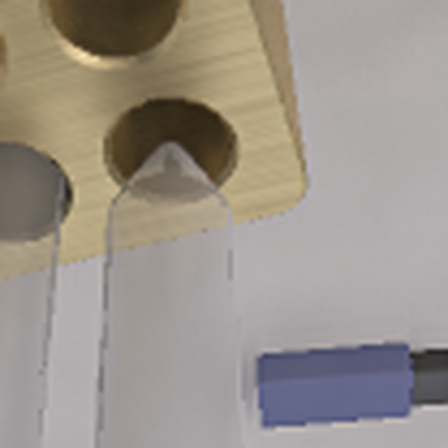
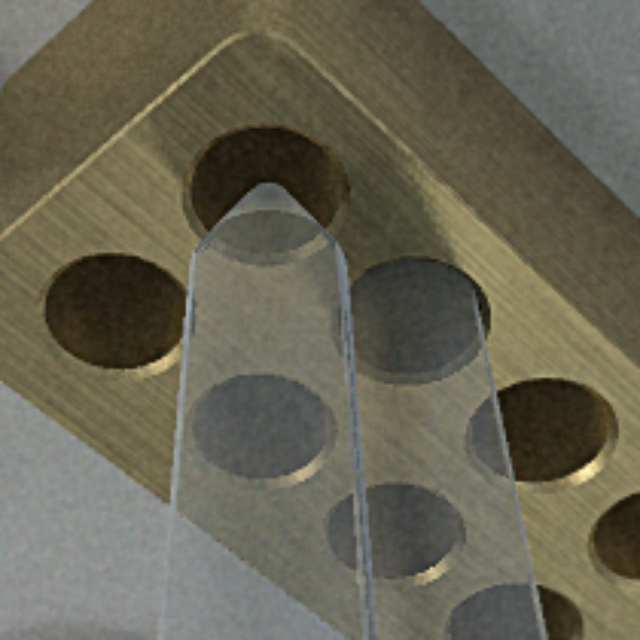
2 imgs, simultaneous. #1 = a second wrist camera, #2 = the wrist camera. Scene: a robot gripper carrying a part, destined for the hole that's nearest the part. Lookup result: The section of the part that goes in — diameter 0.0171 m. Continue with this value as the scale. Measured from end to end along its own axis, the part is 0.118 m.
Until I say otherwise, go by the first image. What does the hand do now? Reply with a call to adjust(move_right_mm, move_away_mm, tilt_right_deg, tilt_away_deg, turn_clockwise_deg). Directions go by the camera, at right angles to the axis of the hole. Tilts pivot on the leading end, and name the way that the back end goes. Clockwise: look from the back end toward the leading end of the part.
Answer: adjust(0.1, -0.3, 0, 0, 0)

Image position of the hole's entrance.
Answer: (170, 152)

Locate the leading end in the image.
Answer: (170, 154)

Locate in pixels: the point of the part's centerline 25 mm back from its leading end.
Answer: (169, 270)

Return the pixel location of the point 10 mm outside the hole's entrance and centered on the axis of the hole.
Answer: (170, 195)

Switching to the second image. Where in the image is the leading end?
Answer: (268, 197)

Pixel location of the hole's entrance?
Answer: (265, 196)

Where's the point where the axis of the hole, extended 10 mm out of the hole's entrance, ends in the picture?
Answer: (265, 246)

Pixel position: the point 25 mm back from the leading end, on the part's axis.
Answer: (268, 333)

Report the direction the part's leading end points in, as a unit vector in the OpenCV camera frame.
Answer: [0.00, -0.48, 0.88]

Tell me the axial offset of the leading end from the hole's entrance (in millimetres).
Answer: 0.2

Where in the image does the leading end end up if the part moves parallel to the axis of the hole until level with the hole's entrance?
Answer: (268, 196)

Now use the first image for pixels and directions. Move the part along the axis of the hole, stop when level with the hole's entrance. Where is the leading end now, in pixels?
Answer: (170, 154)
